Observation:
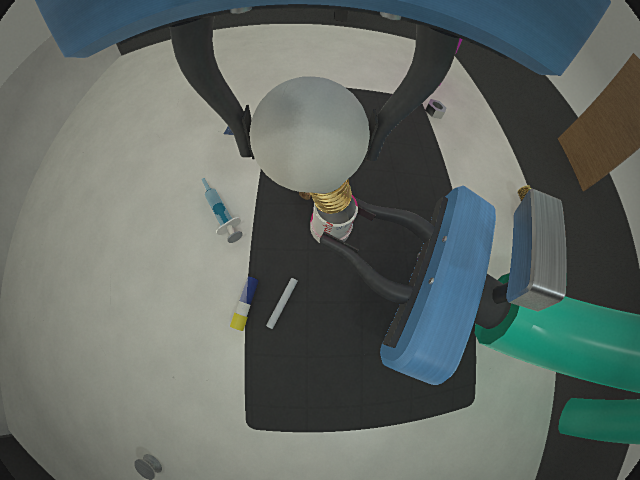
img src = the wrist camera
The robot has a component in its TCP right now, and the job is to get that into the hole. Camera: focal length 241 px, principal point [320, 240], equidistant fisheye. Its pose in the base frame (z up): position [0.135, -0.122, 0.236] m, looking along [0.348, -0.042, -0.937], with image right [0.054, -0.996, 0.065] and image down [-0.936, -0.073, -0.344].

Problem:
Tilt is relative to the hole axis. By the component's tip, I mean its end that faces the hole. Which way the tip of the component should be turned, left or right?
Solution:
It should be turned to the left.

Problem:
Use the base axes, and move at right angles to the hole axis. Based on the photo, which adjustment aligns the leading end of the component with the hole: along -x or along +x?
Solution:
-x

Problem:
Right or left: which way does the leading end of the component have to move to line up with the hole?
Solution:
Right

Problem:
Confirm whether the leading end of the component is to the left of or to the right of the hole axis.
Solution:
Left

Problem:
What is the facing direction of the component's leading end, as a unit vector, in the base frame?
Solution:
[-0.02, -0.29, -0.96]

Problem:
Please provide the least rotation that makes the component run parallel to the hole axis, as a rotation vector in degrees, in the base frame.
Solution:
[17, -1, 0]

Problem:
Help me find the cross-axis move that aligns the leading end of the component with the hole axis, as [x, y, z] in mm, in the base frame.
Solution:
[-2.8, -2.8, 0.0]

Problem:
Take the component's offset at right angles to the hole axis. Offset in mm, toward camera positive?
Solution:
-2.3 mm

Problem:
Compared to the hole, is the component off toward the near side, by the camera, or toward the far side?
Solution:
Toward the far side, 2.3 mm.

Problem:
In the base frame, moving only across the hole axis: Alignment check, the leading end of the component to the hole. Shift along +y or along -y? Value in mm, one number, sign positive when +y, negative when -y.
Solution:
-2.8

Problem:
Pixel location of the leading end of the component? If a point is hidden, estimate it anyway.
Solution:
[333, 197]

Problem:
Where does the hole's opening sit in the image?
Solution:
[336, 205]

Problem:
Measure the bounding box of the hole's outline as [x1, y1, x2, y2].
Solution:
[316, 188, 355, 224]

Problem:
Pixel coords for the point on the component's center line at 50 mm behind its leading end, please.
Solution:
[314, 146]

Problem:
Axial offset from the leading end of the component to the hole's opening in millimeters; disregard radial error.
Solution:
5.8 mm

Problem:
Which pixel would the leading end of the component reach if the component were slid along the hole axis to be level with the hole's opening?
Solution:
[332, 201]
